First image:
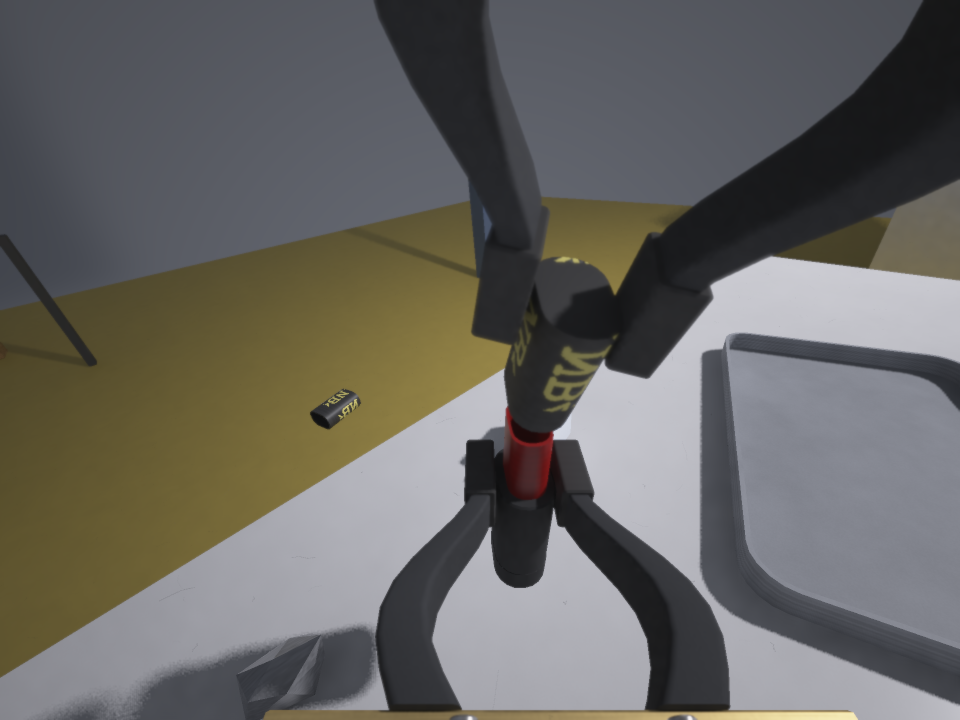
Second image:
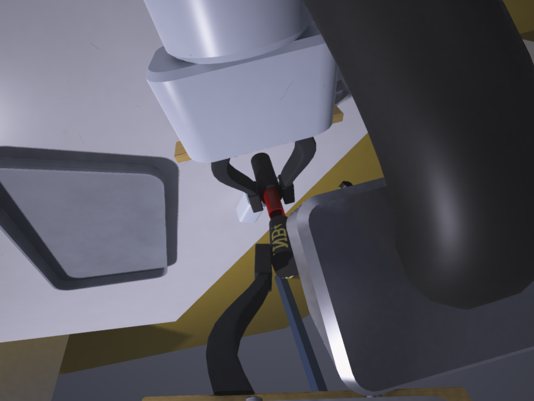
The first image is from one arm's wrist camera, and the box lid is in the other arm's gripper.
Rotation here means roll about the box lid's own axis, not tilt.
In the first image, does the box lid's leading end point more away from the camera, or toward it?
away
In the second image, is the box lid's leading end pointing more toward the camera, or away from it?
away
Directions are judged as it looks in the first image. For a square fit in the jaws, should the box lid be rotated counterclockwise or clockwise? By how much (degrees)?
16 deg clockwise
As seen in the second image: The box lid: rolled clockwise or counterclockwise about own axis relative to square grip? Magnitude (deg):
16 deg counterclockwise
